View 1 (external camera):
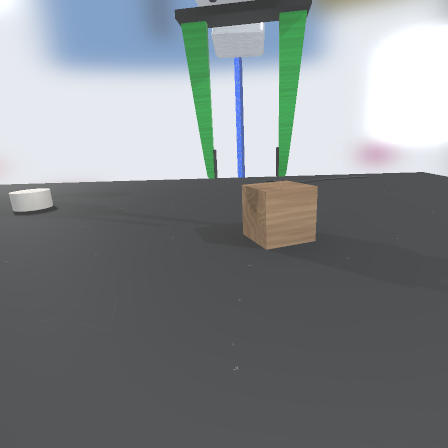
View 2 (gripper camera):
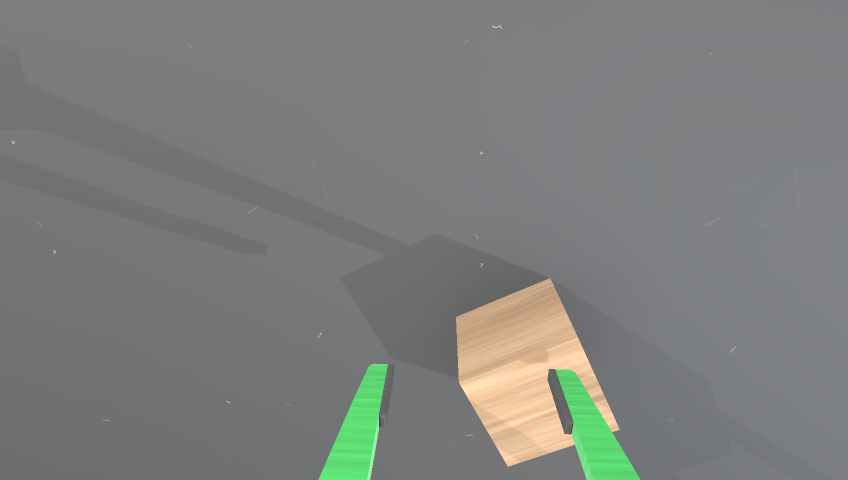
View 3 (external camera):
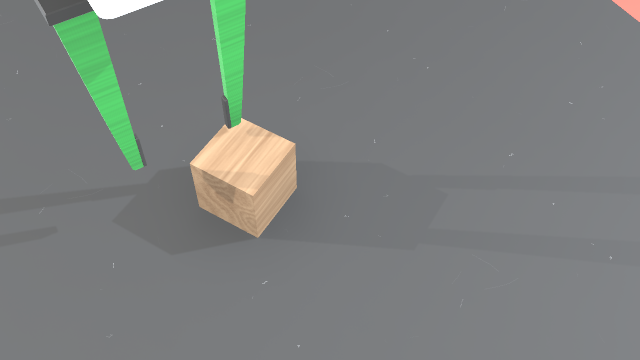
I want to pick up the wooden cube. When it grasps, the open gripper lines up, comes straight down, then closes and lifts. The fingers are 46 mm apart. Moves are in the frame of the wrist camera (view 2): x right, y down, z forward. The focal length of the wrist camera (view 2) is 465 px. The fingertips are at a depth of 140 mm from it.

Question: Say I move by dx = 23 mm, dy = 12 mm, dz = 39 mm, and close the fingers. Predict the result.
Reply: A finger hits the wooden cube on the way in.

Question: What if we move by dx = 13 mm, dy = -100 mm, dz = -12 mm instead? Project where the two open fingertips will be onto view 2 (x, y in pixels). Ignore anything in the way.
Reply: (440, 19) and (608, 19)

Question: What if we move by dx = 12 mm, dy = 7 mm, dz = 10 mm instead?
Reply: (435, 382) and (578, 386)
